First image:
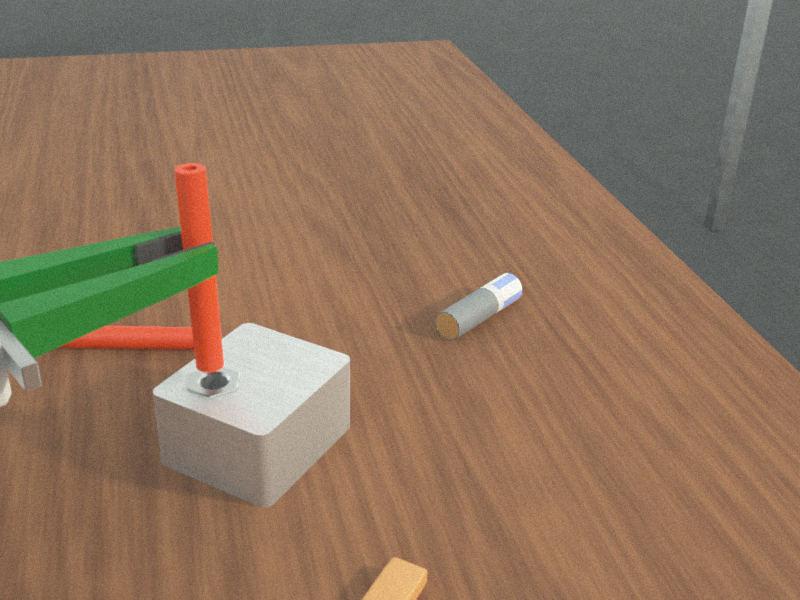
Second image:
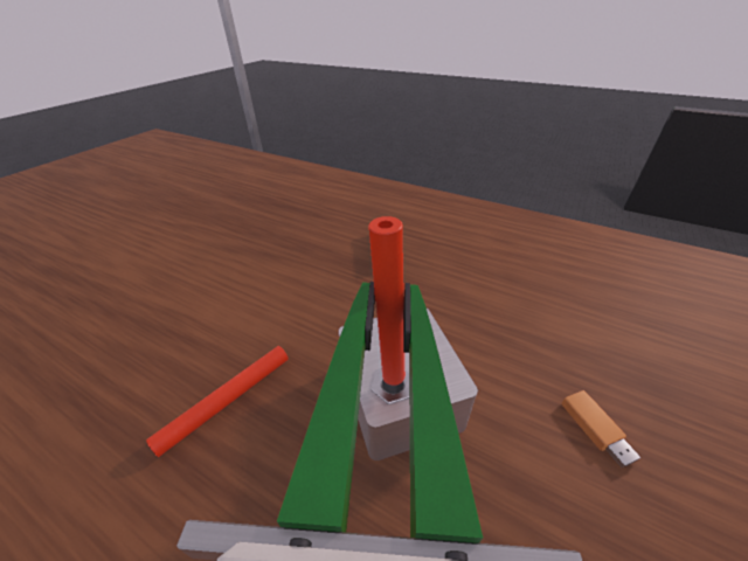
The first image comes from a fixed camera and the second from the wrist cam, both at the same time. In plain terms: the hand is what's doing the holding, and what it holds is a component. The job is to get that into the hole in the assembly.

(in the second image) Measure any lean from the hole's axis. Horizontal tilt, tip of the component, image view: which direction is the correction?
Left

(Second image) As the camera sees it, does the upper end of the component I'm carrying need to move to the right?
Yes
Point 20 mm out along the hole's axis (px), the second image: (393, 361)
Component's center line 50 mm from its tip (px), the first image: (200, 268)

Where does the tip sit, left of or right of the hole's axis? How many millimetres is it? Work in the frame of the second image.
0 mm
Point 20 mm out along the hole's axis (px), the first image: (210, 344)
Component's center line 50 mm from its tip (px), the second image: (390, 311)
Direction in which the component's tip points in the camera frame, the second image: [0.07, 0.77, 0.64]
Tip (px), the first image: (210, 365)
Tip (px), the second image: (393, 375)

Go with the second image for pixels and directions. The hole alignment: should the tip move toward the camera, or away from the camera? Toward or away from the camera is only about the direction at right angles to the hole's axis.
Away

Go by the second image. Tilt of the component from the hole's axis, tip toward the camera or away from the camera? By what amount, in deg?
Toward, 1°

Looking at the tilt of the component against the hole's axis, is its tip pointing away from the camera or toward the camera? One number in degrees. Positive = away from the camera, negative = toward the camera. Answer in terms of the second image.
-1
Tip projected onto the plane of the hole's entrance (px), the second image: (393, 384)
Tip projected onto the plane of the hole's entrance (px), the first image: (211, 381)
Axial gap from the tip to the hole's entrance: 9 mm
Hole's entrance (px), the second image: (392, 382)
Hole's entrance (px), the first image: (213, 380)
